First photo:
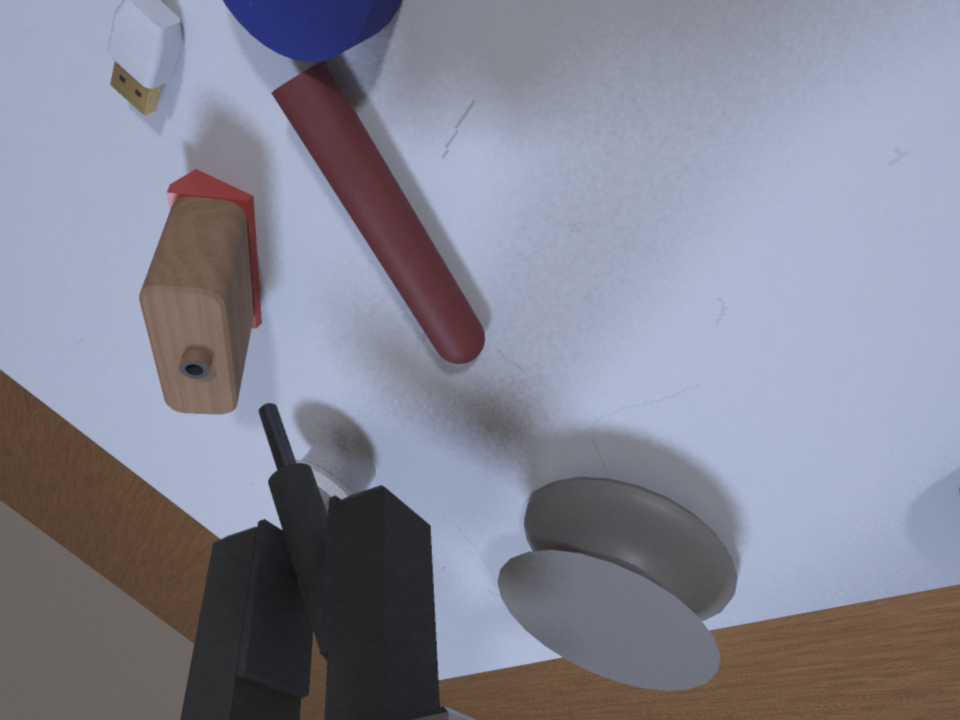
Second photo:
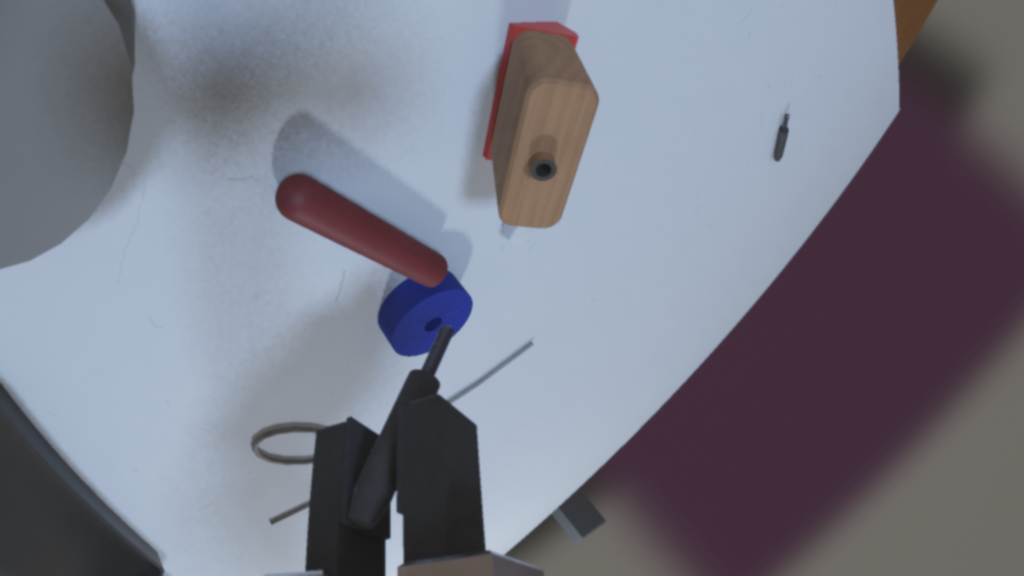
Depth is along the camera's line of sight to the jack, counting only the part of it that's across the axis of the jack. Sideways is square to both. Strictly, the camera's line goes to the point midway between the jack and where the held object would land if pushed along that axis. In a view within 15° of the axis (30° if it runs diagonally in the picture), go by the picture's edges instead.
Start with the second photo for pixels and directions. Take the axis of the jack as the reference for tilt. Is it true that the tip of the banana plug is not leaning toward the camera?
Yes

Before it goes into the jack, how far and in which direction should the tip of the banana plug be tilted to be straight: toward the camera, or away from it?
5° toward the camera

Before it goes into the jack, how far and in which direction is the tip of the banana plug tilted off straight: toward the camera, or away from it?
5° away from the camera

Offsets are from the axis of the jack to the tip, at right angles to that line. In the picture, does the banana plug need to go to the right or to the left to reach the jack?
It needs to go to the right.

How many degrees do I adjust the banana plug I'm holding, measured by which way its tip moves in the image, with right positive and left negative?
-20°

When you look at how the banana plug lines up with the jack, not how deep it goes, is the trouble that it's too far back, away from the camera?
Yes

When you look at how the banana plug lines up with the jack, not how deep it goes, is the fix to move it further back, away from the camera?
No

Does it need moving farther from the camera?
No.
